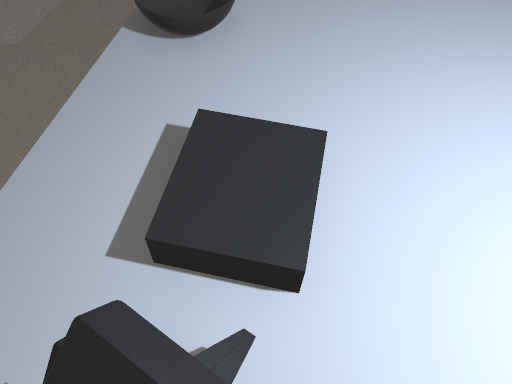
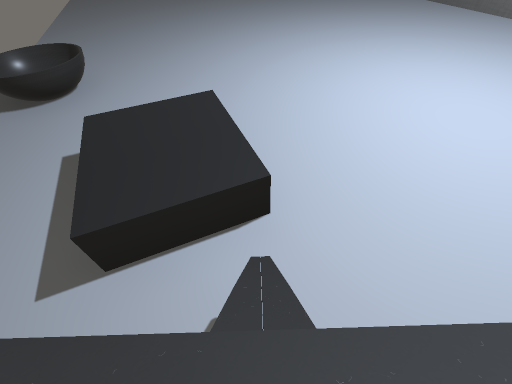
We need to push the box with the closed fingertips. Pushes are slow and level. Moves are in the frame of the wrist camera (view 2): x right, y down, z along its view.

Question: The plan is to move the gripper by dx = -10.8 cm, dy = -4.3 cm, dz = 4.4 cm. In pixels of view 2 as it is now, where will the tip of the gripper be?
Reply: (115, 188)

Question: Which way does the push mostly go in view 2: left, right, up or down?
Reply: left

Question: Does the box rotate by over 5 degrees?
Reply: Yes.

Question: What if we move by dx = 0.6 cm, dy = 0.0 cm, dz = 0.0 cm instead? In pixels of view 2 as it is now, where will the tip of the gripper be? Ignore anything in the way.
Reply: (270, 260)

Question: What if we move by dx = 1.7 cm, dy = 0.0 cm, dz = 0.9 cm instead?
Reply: (287, 256)

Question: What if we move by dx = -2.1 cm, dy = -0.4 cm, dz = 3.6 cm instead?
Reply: (230, 241)

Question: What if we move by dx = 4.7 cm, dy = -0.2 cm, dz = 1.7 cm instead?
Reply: (333, 250)

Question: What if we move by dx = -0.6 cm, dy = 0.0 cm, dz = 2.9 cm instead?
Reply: (251, 249)

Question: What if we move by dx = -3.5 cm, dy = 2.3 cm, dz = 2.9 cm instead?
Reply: (208, 281)

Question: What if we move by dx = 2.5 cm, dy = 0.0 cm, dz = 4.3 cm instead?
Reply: (292, 245)
